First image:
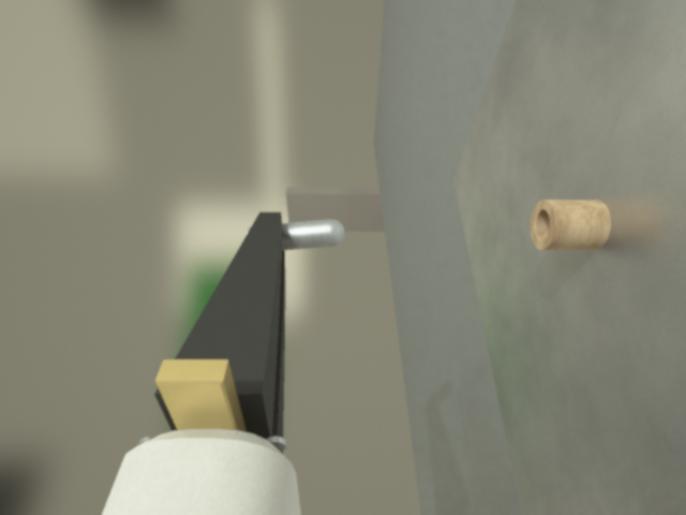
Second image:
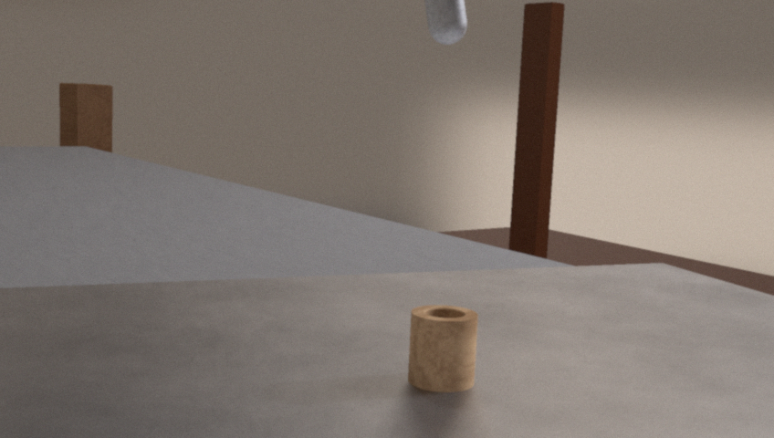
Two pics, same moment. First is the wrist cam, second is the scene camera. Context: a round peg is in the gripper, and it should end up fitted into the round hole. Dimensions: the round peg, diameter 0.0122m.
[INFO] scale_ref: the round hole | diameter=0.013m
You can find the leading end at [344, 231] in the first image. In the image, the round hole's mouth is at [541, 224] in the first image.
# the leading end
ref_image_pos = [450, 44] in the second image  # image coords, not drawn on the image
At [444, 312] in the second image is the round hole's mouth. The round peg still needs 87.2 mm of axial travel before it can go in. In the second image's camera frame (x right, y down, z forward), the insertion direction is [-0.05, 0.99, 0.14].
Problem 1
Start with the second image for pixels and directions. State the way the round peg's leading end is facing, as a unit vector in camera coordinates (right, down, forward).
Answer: [0.15, 0.97, 0.19]

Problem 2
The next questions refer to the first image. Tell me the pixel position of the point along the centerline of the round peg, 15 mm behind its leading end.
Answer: [311, 234]

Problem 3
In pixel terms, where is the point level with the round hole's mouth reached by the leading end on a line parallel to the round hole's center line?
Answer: [539, 232]

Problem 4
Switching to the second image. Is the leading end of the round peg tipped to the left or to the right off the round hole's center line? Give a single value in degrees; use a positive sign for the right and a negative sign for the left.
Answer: 11

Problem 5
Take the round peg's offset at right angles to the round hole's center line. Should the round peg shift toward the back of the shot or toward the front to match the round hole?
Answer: Toward the back

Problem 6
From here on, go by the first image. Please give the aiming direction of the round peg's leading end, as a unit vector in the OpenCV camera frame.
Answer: [0.98, -0.08, -0.16]

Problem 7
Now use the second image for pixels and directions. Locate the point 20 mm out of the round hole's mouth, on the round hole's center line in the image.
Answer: [447, 253]

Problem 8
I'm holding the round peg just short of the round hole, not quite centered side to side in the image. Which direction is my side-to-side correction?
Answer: Rightward.

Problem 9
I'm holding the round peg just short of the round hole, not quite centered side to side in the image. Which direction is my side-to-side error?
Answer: Leftward.

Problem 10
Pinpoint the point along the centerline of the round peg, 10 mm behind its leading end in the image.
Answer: [445, 11]

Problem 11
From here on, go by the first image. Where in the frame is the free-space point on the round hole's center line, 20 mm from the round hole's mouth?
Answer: [497, 224]

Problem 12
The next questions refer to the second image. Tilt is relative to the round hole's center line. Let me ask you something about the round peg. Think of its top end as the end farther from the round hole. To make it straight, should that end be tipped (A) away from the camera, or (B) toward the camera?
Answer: A

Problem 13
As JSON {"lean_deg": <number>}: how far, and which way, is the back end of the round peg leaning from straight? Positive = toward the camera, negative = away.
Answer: {"lean_deg": 4}

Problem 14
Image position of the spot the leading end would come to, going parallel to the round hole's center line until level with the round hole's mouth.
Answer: [435, 314]

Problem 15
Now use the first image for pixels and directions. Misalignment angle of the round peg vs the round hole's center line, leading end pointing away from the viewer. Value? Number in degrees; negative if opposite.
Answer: -10

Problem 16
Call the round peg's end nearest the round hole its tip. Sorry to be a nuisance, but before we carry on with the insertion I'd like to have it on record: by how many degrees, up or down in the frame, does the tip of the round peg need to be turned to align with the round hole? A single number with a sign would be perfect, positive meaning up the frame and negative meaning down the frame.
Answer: -5°
